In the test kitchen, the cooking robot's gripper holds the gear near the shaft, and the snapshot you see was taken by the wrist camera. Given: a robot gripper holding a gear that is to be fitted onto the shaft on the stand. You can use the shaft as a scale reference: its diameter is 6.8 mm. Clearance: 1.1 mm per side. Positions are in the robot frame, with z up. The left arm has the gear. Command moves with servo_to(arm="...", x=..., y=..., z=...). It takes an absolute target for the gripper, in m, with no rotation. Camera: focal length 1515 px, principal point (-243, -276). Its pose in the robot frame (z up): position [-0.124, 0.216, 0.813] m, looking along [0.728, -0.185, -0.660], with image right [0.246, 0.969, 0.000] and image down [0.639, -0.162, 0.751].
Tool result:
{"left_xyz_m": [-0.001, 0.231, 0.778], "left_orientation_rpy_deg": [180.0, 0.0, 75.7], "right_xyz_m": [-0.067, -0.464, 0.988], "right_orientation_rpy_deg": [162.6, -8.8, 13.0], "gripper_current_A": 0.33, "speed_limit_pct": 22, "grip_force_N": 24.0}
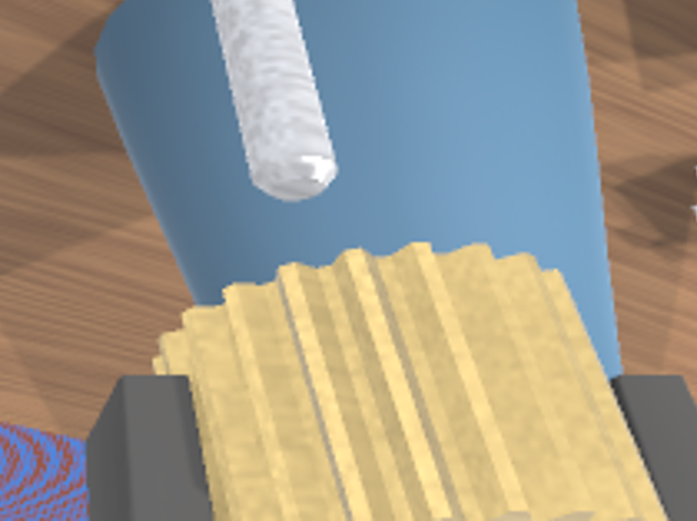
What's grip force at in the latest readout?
24.0 N
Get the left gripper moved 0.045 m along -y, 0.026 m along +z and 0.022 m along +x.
servo_to(arm="left", x=0.021, y=0.186, z=0.804)
